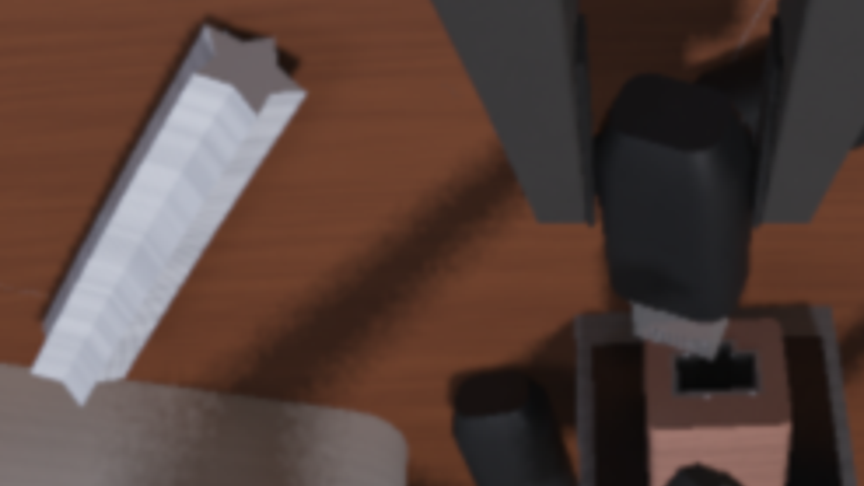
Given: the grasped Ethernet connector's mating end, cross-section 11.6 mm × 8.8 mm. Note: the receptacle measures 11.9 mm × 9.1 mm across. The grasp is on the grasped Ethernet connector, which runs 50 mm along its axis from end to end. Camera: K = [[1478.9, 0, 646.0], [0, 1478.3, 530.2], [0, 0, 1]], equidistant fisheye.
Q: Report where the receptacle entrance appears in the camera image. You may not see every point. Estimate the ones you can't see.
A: (716, 372)

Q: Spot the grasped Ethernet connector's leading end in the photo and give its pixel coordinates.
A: (682, 328)

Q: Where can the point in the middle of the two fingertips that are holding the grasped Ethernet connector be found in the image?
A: (673, 204)

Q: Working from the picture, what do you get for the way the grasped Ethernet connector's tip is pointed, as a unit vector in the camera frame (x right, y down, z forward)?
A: [0.05, 0.37, 0.93]

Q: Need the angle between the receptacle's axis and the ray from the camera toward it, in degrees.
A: 38 deg

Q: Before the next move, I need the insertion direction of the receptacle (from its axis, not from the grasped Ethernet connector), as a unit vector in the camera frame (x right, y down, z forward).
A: [0.02, 0.52, 0.85]

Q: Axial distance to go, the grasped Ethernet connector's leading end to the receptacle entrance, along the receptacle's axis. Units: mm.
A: 10.4 mm

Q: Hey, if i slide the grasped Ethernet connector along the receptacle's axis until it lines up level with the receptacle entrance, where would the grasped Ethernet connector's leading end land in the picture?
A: (682, 373)

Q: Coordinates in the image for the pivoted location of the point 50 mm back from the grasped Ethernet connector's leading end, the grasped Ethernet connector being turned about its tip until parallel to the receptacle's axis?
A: (681, 59)

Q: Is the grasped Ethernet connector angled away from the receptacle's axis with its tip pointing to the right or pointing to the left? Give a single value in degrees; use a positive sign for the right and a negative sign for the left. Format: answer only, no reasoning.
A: 1

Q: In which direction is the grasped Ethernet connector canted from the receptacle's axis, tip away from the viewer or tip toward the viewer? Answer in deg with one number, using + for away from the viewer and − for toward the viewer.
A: 10

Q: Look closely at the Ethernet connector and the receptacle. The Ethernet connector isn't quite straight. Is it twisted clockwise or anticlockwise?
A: clockwise

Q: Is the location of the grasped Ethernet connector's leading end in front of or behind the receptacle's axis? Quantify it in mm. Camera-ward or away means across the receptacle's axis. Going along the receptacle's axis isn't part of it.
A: In front, 0.2 mm
